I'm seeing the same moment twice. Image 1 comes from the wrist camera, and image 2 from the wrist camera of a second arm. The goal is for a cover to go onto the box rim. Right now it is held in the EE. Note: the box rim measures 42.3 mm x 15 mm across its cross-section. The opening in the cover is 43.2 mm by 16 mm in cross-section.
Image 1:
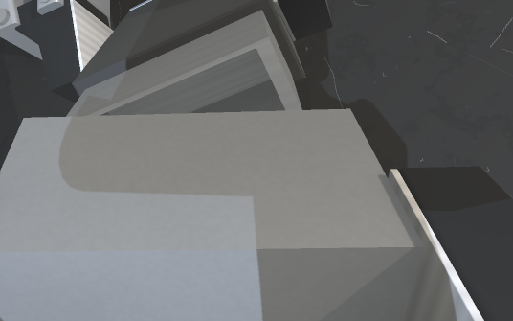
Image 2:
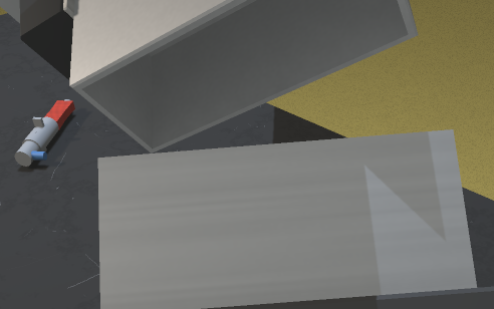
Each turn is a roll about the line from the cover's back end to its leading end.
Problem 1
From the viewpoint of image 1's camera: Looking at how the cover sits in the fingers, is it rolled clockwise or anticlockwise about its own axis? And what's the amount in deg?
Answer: 0 degrees

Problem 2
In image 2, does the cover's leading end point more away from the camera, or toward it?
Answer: Toward
